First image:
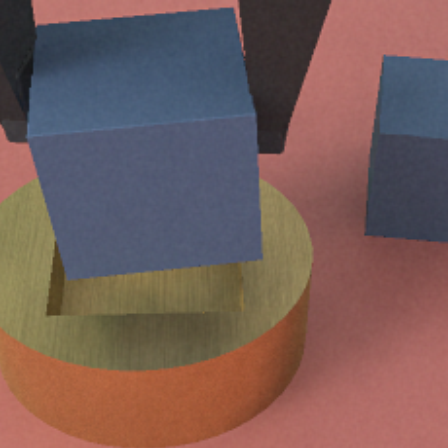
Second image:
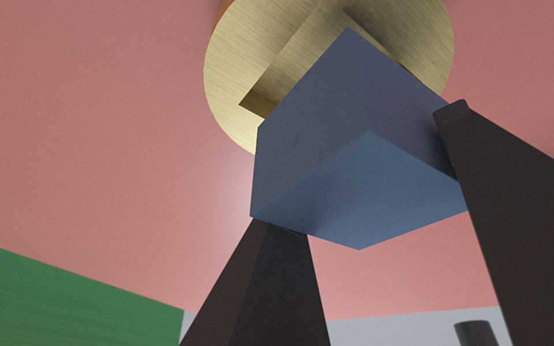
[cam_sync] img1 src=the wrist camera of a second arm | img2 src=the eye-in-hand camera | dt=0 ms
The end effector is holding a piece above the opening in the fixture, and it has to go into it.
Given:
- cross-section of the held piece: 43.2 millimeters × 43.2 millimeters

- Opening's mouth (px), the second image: (326, 93)
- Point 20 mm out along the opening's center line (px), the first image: (139, 179)
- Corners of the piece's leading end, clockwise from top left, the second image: (347, 25), (449, 103), (347, 169), (257, 126)
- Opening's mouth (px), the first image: (147, 250)
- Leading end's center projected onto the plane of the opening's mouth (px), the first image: (165, 257)
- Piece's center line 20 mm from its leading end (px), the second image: (355, 165)
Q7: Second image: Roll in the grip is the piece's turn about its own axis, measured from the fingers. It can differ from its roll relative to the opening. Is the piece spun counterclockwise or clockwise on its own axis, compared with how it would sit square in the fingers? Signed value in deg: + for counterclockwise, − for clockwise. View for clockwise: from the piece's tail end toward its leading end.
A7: 14
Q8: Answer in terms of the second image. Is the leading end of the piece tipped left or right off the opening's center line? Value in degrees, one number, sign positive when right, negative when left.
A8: 3
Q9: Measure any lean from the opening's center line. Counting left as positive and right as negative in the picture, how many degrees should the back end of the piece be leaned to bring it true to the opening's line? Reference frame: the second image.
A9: -3°
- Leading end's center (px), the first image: (161, 211)
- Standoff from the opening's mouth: 13.7 mm
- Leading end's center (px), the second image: (347, 115)
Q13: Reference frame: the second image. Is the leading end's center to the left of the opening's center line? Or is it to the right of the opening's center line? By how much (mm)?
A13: 5.5 mm right
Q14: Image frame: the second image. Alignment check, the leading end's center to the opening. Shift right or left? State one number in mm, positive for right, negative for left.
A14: -5.5
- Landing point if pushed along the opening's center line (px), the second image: (341, 89)
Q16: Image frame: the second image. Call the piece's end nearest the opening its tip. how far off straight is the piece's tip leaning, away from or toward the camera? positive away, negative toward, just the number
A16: -2°
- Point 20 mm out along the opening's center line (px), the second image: (333, 133)
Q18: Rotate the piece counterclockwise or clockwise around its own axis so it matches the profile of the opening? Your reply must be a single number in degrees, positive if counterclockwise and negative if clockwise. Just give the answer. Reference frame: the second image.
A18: -3
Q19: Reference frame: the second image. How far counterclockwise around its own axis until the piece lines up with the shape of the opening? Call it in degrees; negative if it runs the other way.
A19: -3
